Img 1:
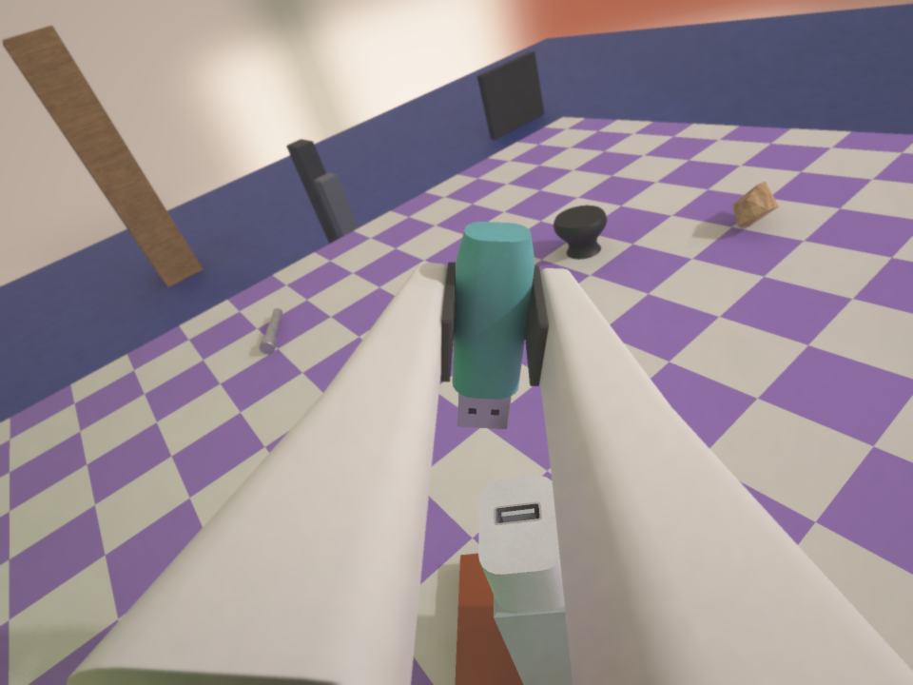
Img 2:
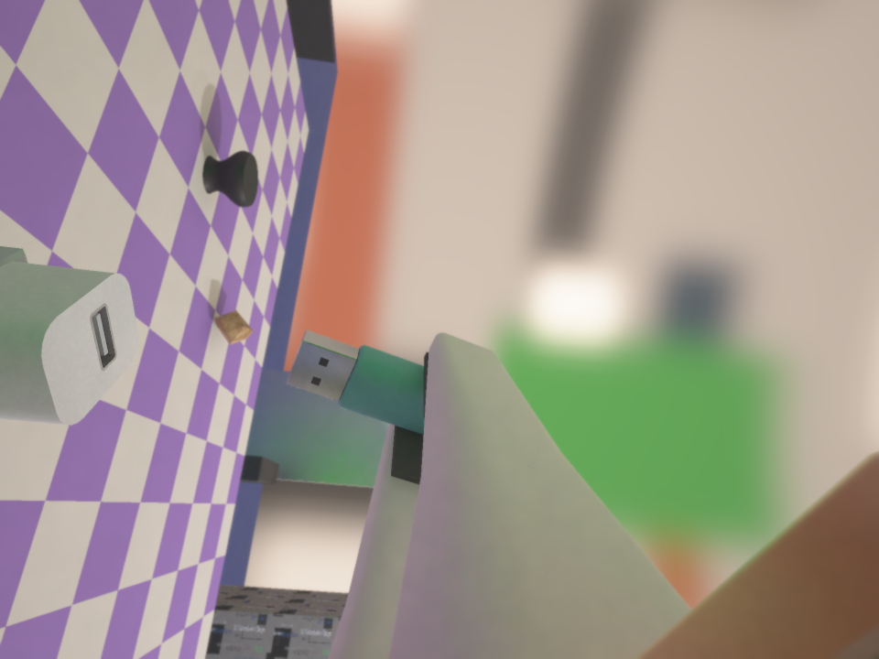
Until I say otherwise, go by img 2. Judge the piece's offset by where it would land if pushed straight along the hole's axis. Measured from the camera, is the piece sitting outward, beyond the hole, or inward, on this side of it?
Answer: Inward

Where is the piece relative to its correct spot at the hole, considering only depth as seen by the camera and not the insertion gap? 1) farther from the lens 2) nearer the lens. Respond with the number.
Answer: 2

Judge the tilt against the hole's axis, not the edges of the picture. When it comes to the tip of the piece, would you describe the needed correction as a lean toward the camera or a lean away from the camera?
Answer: Away

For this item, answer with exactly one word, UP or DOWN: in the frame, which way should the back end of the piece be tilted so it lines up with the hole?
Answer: UP

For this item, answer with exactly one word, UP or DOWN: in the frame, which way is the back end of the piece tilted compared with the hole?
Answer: DOWN
